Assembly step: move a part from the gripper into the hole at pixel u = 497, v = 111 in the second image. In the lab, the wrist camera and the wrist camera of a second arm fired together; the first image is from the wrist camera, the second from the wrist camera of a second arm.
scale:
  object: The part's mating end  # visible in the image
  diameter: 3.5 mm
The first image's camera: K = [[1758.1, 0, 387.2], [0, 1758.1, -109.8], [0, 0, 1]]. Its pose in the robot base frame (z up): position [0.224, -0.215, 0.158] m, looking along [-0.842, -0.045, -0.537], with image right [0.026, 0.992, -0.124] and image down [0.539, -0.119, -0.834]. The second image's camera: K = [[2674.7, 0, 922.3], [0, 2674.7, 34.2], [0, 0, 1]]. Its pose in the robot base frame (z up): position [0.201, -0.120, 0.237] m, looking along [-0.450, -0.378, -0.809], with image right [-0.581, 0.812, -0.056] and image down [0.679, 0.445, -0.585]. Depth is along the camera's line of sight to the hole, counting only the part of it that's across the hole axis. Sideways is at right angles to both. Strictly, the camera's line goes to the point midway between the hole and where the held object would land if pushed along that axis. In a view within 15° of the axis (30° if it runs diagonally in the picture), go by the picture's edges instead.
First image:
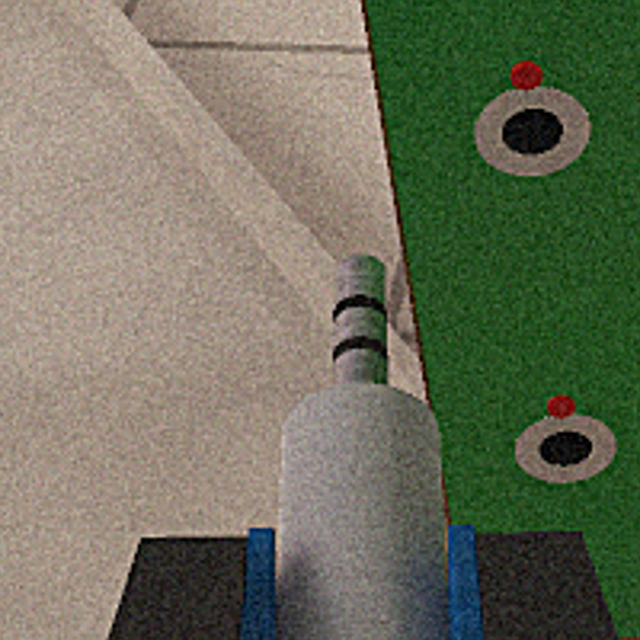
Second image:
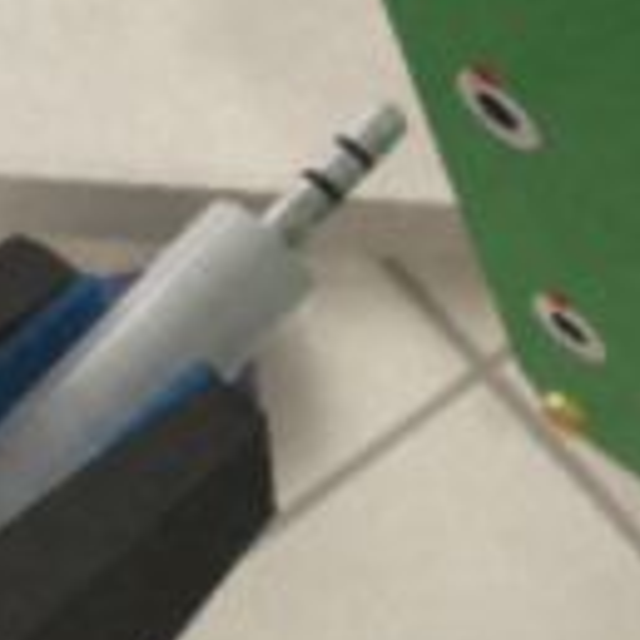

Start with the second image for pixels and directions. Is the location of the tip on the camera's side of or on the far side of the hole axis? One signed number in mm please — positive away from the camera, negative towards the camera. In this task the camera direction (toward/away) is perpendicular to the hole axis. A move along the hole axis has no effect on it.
15.1
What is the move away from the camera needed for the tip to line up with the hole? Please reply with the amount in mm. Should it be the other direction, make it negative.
-15.1
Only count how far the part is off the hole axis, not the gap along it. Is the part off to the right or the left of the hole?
It's off to the left.
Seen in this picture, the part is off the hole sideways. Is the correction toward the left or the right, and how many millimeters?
Toward the right, 5.3 mm
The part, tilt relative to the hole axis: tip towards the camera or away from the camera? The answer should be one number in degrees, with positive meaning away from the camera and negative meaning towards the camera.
-1
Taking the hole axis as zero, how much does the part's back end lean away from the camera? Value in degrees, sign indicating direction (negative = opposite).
1
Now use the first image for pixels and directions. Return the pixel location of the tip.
x=359, y=266
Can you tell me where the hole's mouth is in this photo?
x=532, y=131
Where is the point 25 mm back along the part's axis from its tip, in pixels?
x=362, y=595
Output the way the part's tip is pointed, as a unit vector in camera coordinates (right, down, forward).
[-0.02, -0.56, 0.83]
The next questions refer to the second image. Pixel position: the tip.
x=395, y=111
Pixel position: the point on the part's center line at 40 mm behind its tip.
x=3, y=519
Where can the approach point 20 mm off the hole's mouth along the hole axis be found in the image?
x=302, y=318
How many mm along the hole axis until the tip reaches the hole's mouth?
0.2 mm
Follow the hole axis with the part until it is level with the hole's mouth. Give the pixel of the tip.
x=396, y=110
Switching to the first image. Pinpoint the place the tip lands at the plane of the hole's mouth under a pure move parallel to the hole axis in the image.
x=359, y=264
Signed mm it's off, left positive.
12.0 mm
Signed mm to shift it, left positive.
-12.0 mm
